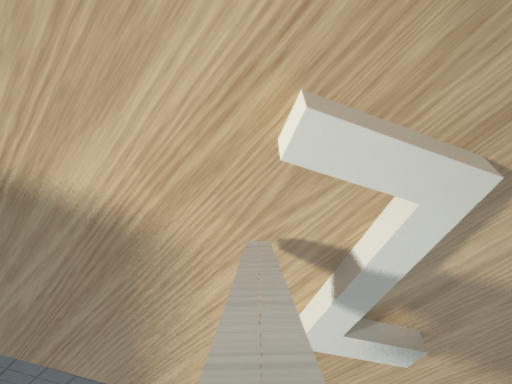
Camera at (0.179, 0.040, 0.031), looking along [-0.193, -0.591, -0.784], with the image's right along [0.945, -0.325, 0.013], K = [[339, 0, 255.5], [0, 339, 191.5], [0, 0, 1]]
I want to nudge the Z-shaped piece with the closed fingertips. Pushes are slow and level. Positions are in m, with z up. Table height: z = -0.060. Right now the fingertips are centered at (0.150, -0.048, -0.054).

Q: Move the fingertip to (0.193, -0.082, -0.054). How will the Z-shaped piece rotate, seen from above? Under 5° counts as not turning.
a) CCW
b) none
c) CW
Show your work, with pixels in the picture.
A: The push goes from (258, 244) to (385, 275).
In the picture, it goes mostly right.
The center of mass is at (370, 270).
The push's line passes through the center of mass.
Pushing right, through the center of mass, slides it with almost no turn.
Answer: b
